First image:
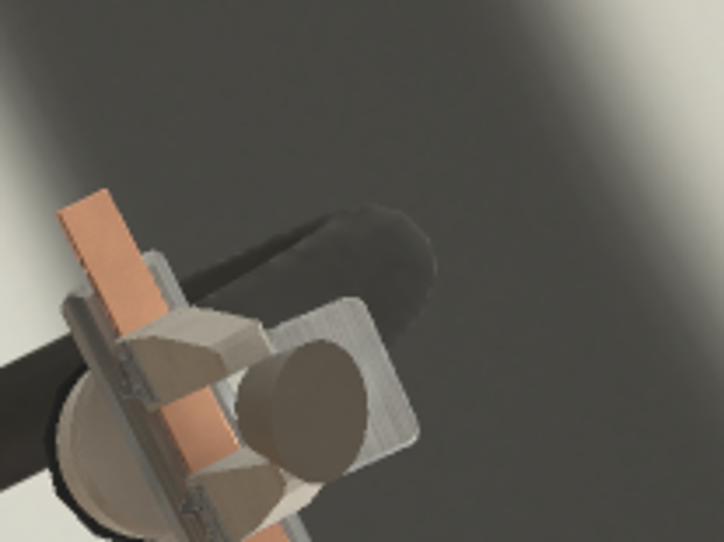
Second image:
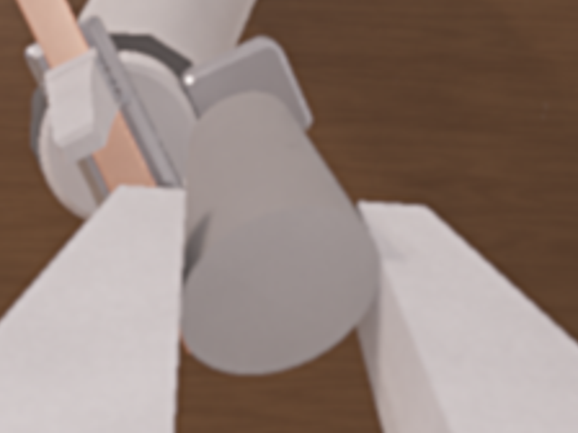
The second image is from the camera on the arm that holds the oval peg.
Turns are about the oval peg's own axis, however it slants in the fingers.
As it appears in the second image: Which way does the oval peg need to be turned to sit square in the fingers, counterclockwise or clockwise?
Clockwise

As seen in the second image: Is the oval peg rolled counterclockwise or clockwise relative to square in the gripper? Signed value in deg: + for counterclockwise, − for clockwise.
30

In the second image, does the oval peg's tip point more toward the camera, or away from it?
Away

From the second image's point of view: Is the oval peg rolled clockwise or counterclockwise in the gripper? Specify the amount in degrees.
30° counterclockwise

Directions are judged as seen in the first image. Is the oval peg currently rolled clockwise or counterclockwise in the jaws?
Clockwise
